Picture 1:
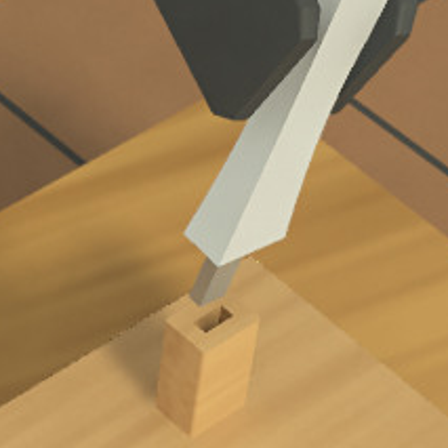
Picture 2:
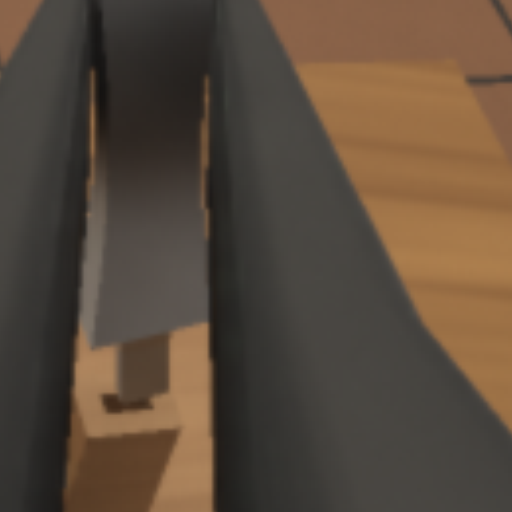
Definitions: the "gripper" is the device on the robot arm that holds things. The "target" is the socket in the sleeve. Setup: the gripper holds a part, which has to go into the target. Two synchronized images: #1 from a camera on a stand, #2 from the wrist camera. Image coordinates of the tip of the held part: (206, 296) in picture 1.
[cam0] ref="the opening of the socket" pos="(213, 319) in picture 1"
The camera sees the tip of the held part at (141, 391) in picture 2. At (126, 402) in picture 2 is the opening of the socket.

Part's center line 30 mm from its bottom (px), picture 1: (314, 62)
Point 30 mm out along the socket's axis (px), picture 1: (249, 88)
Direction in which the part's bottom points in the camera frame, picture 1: [-0.30, 0.65, 0.70]
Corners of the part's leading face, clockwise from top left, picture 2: (115, 389), (162, 378), (168, 393), (121, 405)
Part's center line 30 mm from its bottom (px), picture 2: (150, 84)
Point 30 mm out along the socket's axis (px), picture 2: (228, 122)
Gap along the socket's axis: 2.5 mm
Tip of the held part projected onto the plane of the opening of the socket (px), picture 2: (134, 413)
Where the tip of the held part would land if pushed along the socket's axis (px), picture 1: (203, 314)
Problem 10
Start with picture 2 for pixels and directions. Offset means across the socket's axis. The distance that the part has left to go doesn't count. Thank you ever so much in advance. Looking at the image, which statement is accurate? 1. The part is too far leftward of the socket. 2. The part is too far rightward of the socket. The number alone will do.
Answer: 2
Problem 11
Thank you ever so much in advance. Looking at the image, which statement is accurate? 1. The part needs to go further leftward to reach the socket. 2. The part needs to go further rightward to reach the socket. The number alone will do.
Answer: 1
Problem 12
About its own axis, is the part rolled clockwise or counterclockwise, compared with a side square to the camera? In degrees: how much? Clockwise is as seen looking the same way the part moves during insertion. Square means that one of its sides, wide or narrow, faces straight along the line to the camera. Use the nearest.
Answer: Counterclockwise, 18°
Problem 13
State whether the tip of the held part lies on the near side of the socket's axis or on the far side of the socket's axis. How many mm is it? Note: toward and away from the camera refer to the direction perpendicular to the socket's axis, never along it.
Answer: Near side, 0.8 mm
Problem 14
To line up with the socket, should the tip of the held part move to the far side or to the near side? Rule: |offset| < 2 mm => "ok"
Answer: ok
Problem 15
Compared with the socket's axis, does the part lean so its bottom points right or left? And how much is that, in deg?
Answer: Right, 13°
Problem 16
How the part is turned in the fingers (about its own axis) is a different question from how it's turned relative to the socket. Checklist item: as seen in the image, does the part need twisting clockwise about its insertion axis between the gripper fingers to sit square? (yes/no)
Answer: Yes
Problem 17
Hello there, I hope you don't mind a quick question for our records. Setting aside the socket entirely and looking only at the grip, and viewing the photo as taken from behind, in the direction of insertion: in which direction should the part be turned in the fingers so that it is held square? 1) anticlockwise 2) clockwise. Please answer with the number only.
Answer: 2
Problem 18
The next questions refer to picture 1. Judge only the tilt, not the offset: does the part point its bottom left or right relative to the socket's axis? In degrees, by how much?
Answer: Left, 12°
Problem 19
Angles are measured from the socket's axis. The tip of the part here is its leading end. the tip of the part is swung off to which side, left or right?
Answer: left
